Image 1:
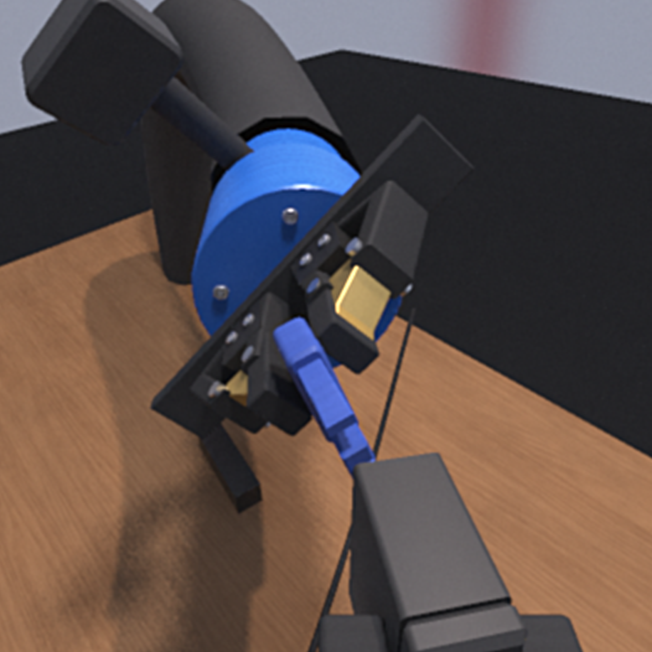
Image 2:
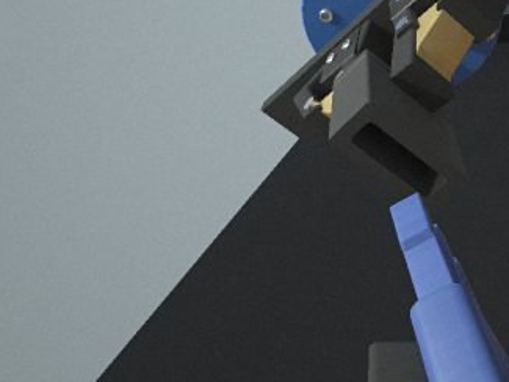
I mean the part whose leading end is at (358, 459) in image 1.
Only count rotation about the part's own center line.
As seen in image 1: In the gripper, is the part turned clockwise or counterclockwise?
Clockwise
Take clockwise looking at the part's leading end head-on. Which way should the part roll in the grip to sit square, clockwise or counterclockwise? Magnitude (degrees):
26° counterclockwise
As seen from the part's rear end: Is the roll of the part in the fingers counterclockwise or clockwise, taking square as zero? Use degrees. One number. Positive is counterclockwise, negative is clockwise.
26
